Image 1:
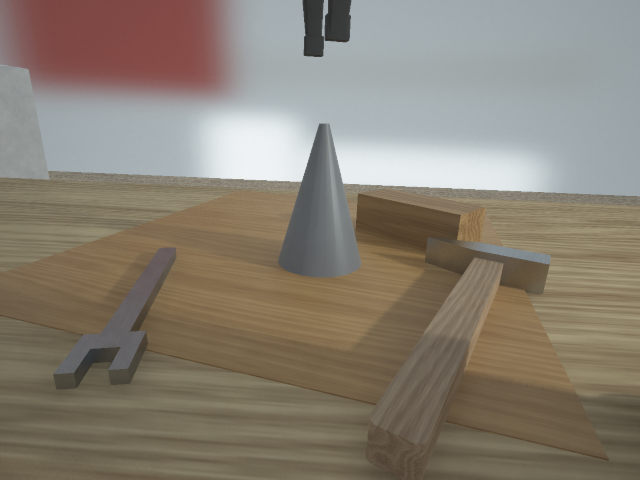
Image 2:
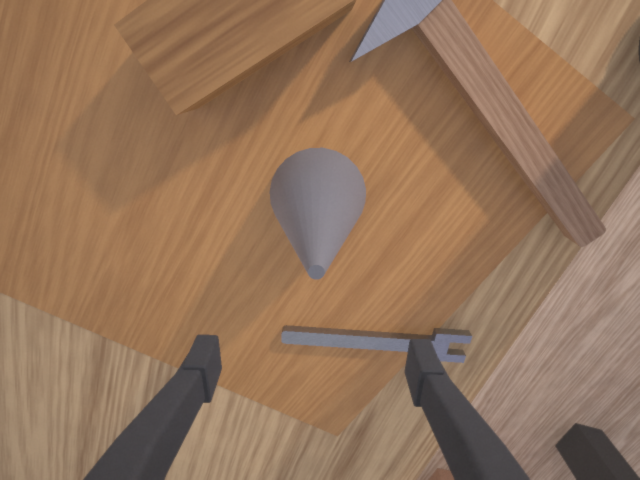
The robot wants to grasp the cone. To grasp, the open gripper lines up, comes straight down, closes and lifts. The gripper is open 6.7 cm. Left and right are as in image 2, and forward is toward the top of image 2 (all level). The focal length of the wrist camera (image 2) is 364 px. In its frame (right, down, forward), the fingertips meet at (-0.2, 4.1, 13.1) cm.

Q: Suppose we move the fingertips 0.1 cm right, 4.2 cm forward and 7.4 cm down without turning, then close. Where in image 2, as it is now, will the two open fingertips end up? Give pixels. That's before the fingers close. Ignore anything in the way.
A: (250, 181) and (385, 184)

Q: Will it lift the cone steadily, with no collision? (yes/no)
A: no
